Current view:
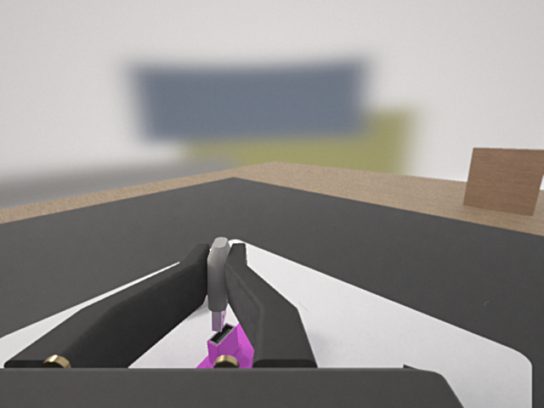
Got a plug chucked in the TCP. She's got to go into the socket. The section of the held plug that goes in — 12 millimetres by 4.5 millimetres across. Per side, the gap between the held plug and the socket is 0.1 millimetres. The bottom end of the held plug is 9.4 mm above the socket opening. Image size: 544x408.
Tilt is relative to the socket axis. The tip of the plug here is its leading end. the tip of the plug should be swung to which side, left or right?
right

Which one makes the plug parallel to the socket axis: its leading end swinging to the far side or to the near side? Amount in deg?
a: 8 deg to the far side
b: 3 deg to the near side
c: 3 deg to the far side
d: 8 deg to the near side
b

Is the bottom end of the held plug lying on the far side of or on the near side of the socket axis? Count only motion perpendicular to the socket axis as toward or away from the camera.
near side

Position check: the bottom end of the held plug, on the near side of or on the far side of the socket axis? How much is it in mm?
near side, 2.9 mm

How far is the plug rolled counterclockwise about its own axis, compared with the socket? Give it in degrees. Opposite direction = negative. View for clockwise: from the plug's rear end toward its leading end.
29

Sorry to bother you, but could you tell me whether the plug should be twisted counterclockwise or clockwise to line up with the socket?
Clockwise
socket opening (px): (222, 333)
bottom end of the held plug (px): (219, 322)
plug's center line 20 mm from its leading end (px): (219, 286)
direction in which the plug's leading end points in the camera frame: [-0.07, 0.95, 0.31]
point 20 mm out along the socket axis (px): (218, 299)
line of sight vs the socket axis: 48 deg
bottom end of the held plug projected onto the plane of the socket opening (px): (221, 338)
